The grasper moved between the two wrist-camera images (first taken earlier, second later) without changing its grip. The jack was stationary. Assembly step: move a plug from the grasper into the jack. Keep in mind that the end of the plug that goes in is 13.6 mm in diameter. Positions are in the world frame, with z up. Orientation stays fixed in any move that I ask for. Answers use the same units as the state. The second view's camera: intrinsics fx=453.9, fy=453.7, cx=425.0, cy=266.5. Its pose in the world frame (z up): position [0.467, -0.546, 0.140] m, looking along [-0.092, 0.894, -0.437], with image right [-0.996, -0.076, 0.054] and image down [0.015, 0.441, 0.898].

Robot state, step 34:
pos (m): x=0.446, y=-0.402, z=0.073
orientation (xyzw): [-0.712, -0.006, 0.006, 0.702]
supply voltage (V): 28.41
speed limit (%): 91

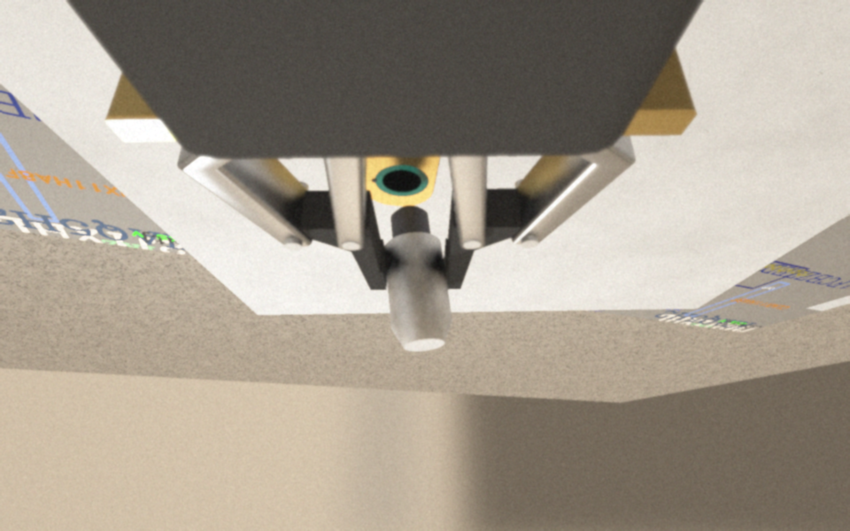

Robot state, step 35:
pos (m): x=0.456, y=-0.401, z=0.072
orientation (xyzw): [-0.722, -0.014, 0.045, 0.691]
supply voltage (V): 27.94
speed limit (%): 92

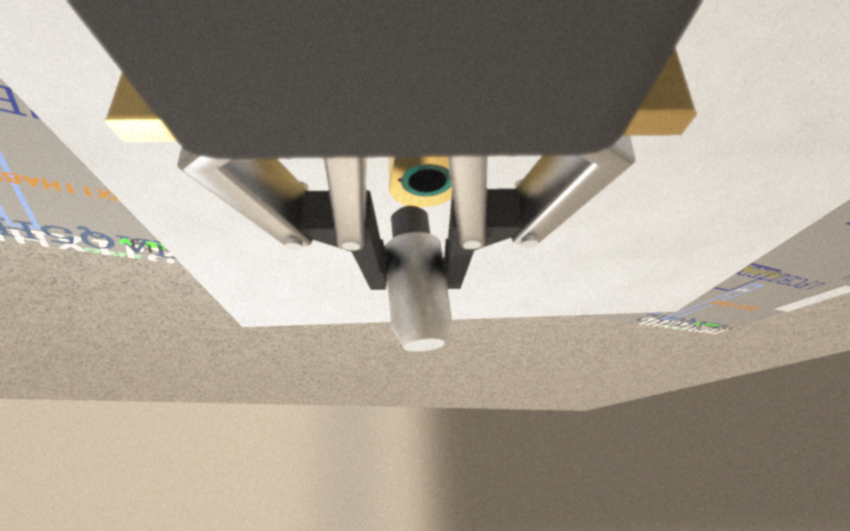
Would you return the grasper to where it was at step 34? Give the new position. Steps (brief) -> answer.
Now at x=0.456, y=-0.401, z=0.072
Move by x=-0.010, y=-0.001, z=0.001
x: 0.456 - 0.010 = 0.446
y: -0.401 - 0.001 = -0.402
z: 0.072 + 0.001 = 0.073
=> x=0.446, y=-0.402, z=0.073

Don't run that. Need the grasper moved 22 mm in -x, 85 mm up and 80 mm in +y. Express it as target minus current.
x=-0.022, y=0.080, z=0.085

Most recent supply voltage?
27.94 V
